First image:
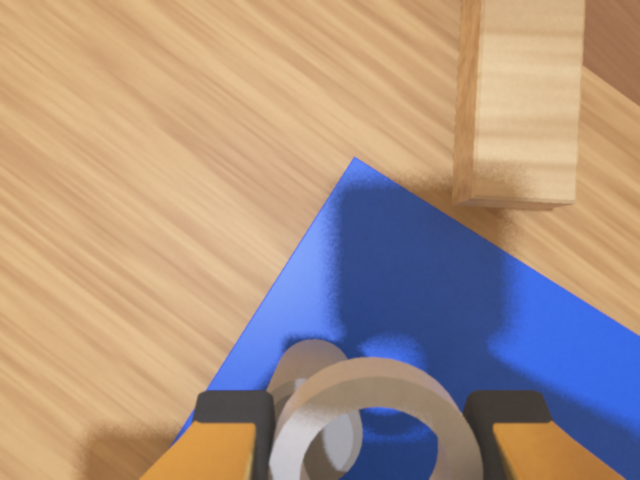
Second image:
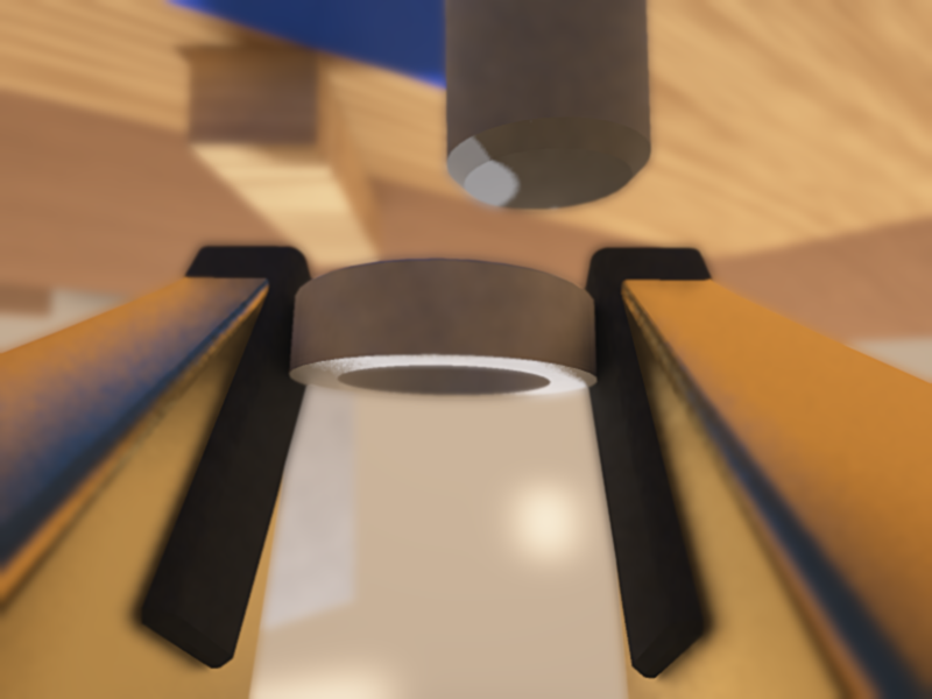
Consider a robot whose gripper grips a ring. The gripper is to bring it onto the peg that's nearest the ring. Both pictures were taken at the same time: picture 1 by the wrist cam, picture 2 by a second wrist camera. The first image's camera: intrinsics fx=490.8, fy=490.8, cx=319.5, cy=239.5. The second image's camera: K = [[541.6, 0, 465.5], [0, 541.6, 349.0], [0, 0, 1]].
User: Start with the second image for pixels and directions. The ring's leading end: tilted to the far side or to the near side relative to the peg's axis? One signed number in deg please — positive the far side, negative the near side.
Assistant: 8
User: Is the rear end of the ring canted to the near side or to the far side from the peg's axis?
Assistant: Near side
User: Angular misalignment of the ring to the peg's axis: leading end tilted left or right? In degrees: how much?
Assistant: 1° right
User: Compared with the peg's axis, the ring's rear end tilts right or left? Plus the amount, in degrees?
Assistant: 1° left
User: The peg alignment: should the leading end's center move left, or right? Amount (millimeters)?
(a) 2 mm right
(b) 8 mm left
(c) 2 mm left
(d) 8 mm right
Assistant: d
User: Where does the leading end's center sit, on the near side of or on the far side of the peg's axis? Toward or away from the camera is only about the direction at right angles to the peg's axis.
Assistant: Far side
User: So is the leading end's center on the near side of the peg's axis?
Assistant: No
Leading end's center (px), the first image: (369, 449)
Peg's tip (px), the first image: (307, 436)
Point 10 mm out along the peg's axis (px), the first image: (303, 470)
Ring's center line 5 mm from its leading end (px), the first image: (374, 474)
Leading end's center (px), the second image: (446, 308)
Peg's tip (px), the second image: (546, 184)
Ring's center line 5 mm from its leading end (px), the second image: (444, 371)
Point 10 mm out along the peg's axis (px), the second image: (548, 315)
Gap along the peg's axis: 9 mm
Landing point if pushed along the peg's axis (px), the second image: (445, 195)
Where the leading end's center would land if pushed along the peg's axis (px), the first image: (364, 421)
